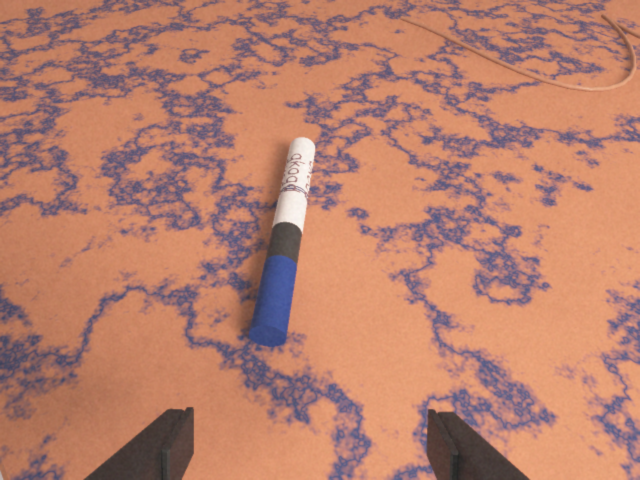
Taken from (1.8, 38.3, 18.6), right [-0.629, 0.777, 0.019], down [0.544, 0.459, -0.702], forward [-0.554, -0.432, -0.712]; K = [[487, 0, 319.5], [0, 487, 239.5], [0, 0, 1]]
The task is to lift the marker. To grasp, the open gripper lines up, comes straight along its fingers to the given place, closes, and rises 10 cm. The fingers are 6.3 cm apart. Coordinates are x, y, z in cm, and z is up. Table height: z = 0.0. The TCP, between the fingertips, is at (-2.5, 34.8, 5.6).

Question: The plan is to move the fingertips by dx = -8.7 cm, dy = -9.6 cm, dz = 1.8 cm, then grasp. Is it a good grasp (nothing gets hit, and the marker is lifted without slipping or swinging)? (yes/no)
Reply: no

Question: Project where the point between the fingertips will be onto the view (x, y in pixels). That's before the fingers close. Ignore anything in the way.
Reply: (267, 118)

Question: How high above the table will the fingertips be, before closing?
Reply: 7.3 cm
